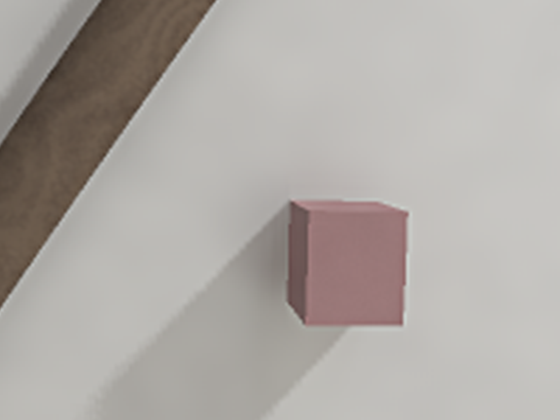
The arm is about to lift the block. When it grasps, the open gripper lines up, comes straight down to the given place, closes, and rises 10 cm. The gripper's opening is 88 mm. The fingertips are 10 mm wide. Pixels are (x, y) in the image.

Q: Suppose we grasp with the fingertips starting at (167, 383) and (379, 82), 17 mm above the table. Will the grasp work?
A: No
